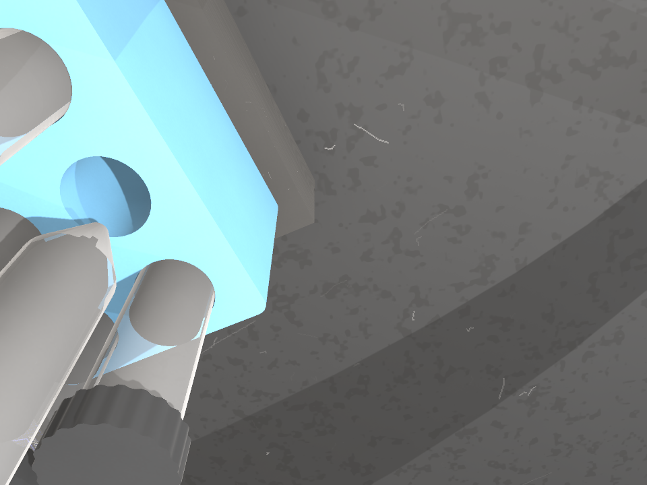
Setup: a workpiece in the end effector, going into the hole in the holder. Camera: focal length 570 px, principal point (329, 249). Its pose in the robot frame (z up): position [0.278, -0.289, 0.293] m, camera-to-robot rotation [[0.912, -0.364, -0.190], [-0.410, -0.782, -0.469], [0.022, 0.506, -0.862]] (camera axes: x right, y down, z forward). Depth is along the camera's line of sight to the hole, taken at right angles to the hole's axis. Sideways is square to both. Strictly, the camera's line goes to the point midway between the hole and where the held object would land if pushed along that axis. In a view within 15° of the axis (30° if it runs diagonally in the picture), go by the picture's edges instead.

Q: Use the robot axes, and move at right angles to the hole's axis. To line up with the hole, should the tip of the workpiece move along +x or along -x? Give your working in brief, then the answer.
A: Move right ≈ -3.8 mm, along [0.44, -0.90, 0.00]
Move to the far side ≈ -11.0 mm, along [-0.90, -0.44, 0.00]
x: -3.8 × 0.44 + -11.0 × -0.9 = 8.2 mm
=> +x
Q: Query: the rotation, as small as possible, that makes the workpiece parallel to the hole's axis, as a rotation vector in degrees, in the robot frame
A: [0, 2, 0]
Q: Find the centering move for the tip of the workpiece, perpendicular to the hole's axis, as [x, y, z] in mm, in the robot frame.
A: [8.3, 8.2, 0.0]
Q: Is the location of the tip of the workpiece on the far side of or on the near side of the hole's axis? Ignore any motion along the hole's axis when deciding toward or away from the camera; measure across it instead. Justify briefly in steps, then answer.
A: Tip at (97, 231), hole at (105, 198)
Gap along the axis ≈ 1.8 mm
Pushed straight in, it lands at (99, 229)
Its miss has a component of 29.4 px to the far side
Scale that way ≈ 2.66 px/mm
Offset = 29.4 / 2.66 = 11.1 mm
=> far side
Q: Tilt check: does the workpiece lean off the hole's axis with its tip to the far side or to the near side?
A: near side
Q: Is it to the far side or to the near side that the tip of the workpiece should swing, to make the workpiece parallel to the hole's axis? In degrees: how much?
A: far side, 2°
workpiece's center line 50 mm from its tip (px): (26, 332)
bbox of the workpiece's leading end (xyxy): [86, 222, 108, 240]
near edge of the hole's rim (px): (128, 166)
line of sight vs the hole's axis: 32°
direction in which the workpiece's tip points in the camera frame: [0.00, -0.52, 0.85]
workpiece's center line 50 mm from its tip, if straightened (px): (30, 329)
